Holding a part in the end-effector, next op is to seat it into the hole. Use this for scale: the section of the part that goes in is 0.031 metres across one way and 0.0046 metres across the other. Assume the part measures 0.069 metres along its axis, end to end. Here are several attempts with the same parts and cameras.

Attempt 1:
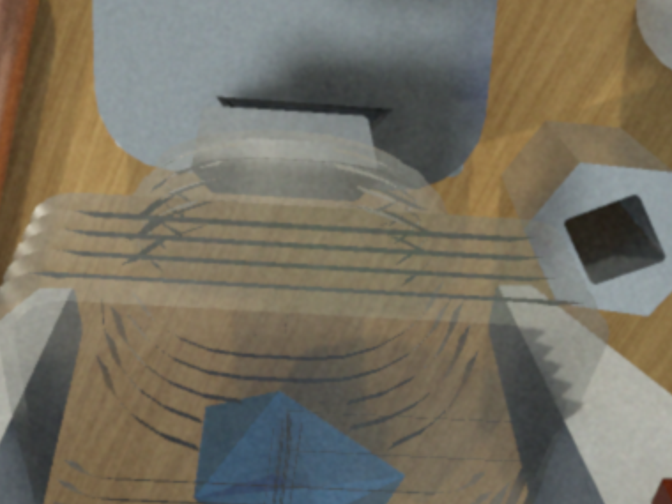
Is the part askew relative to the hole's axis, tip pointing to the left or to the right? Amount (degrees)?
left, 10 degrees

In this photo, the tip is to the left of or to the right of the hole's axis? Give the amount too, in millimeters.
left, 2.3 mm

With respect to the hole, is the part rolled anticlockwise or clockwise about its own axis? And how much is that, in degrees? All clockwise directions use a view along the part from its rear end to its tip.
clockwise, 4 degrees

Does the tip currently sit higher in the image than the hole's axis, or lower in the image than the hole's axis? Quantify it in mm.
higher, 1.1 mm
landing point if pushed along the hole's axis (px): [290, 113]
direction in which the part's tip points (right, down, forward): [0.00, -0.51, 0.86]

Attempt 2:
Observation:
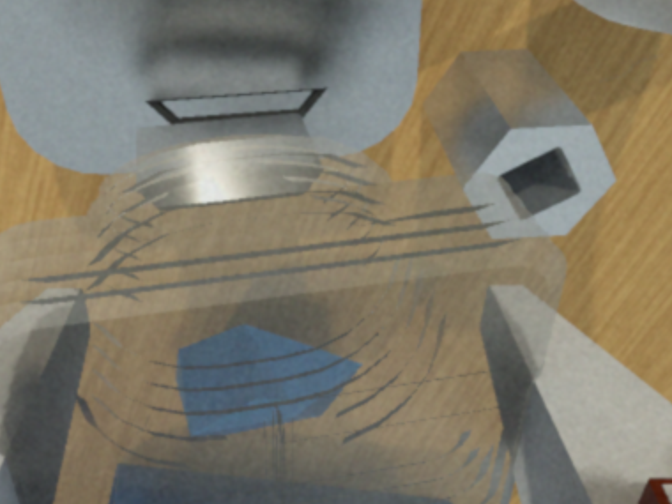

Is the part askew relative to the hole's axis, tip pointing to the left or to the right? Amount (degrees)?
left, 6 degrees

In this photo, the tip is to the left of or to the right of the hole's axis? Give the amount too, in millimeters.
left, 3.5 mm

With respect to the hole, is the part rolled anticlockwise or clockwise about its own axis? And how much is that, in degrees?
clockwise, 2 degrees

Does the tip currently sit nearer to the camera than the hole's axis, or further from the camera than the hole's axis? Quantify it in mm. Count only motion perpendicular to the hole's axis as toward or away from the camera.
further, 1.7 mm
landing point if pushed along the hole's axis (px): [220, 117]
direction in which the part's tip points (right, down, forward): [-0.17, -0.47, 0.86]

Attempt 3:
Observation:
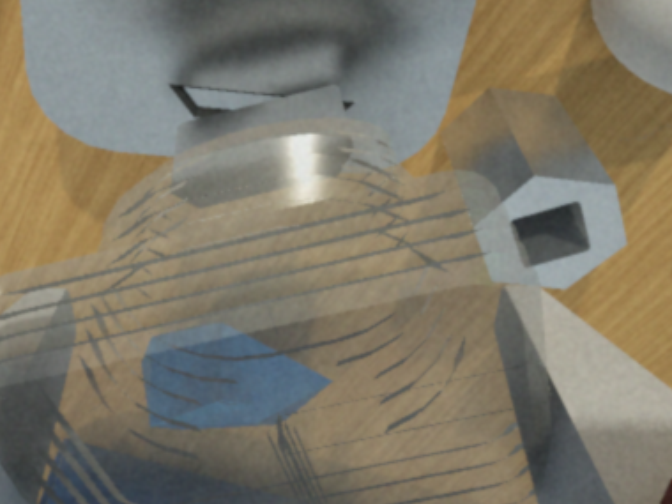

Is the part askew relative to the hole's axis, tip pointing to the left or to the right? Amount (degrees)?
left, 4 degrees

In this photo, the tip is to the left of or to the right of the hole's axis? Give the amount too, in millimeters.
left, 0.1 mm

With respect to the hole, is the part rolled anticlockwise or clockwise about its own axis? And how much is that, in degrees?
anticlockwise, 21 degrees

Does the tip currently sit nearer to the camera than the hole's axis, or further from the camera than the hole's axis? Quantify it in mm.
0.0 mm
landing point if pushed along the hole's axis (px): [260, 108]
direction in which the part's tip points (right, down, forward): [-0.06, -0.55, 0.83]

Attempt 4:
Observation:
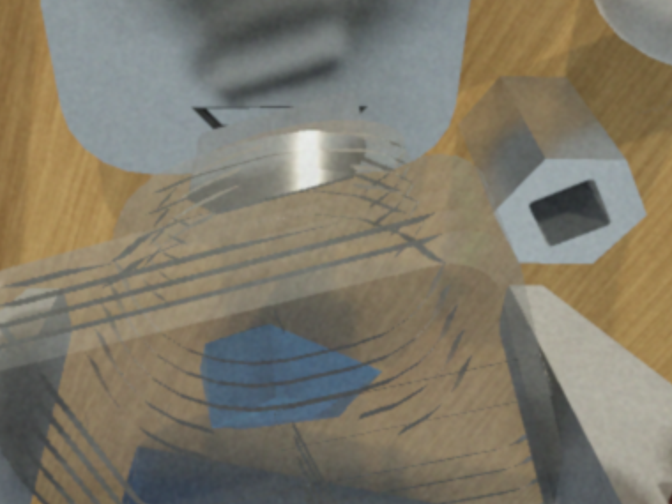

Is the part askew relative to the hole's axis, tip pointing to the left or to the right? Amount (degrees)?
0 degrees

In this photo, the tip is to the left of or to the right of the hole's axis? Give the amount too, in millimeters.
0.0 mm

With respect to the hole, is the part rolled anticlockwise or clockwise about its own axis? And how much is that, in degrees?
anticlockwise, 18 degrees

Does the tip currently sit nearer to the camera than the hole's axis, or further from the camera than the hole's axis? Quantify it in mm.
nearer, 4.7 mm
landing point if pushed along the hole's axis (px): [279, 100]
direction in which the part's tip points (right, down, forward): [0.00, -0.51, 0.86]

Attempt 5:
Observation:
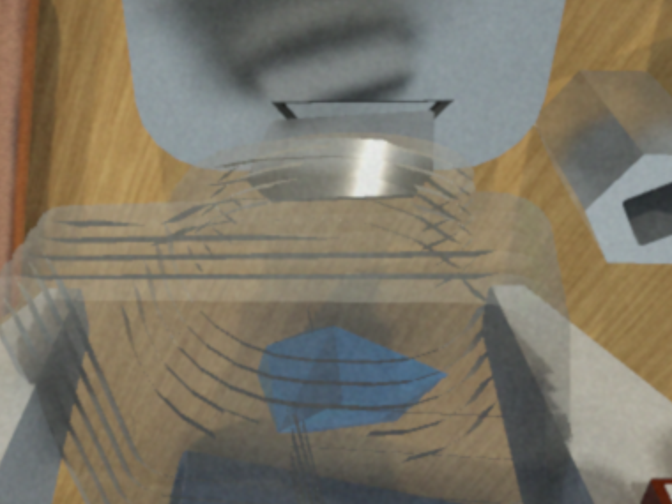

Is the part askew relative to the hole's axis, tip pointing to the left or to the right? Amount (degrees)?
right, 11 degrees

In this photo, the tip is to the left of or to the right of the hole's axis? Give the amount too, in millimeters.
left, 2.1 mm

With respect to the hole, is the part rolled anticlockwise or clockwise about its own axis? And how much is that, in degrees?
anticlockwise, 10 degrees

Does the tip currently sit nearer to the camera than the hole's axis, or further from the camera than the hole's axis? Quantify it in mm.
nearer, 1.4 mm
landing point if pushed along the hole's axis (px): [349, 111]
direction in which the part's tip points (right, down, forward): [0.20, -0.49, 0.85]

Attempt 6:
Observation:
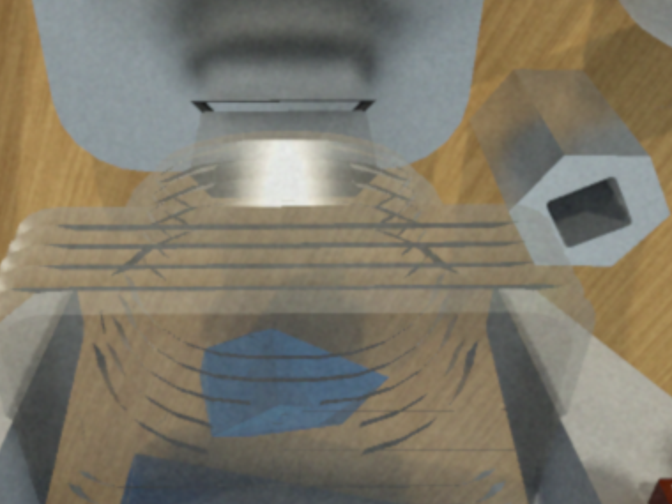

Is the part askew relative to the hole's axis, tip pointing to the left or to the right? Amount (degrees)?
0 degrees

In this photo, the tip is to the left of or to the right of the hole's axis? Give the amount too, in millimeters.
0.0 mm

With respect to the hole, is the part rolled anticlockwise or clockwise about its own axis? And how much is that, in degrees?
0 degrees

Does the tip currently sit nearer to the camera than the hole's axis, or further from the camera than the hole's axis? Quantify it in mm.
0.0 mm
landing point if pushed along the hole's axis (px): [283, 115]
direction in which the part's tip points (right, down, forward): [0.00, -0.51, 0.86]

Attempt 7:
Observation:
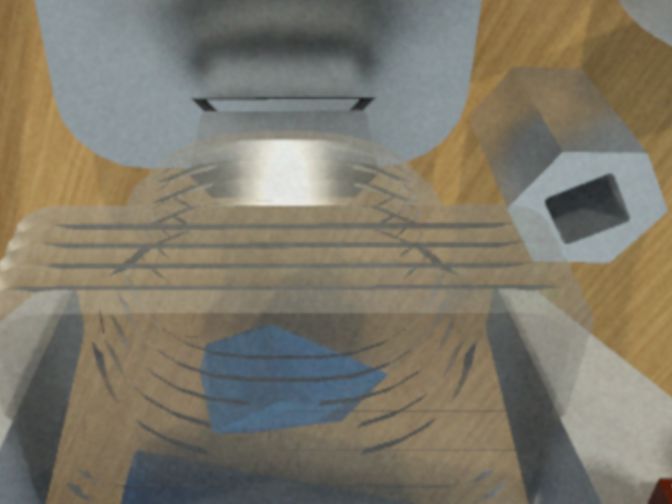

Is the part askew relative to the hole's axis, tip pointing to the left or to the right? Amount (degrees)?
0 degrees

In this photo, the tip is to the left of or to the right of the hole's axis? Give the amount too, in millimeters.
0.0 mm

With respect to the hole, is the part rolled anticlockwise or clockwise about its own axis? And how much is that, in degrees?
0 degrees

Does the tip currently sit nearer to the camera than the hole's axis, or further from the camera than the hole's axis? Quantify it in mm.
0.0 mm
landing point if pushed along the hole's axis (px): [283, 112]
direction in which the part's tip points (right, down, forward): [0.01, -0.51, 0.86]

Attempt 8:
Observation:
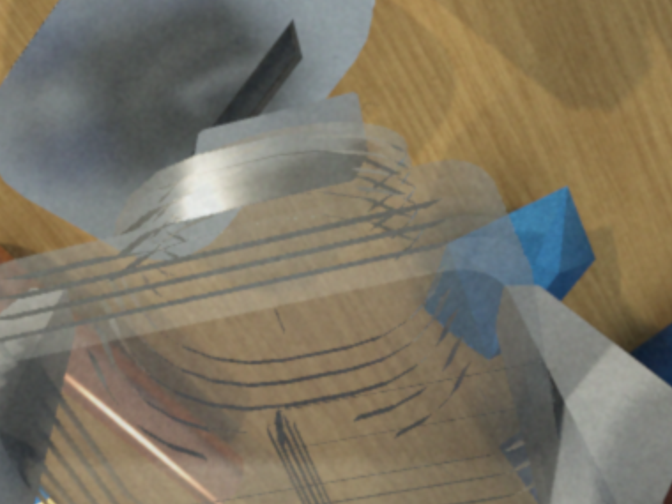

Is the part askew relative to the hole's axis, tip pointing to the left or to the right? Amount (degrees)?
right, 12 degrees

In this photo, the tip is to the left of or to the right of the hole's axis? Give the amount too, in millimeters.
right, 2.3 mm

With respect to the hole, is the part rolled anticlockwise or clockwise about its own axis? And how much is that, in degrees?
clockwise, 34 degrees

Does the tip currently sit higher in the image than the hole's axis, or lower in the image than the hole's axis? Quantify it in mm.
lower, 0.8 mm
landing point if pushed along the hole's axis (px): [265, 99]
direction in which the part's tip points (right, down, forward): [0.00, -0.51, 0.86]
